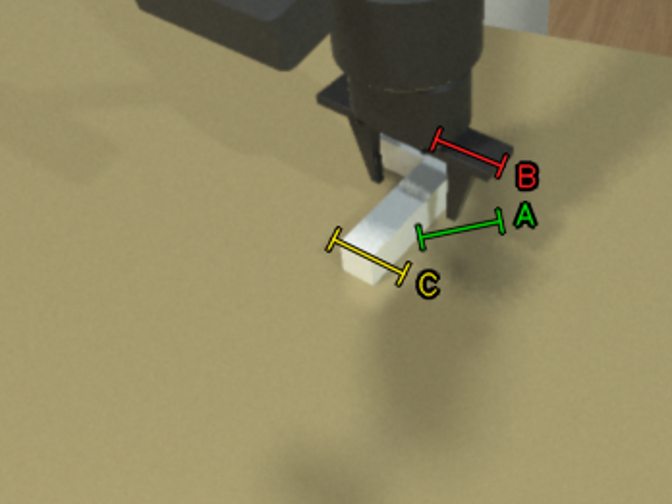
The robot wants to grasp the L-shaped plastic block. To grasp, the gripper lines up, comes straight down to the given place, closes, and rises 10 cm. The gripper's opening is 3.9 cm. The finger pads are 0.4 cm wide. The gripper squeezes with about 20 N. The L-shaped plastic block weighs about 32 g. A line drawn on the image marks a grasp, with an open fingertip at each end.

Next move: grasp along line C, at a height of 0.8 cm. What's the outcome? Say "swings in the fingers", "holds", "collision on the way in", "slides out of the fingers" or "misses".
holds
